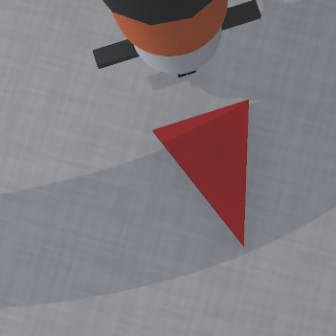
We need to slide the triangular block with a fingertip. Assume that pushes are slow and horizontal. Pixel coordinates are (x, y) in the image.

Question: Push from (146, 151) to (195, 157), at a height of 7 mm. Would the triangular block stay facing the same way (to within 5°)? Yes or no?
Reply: No
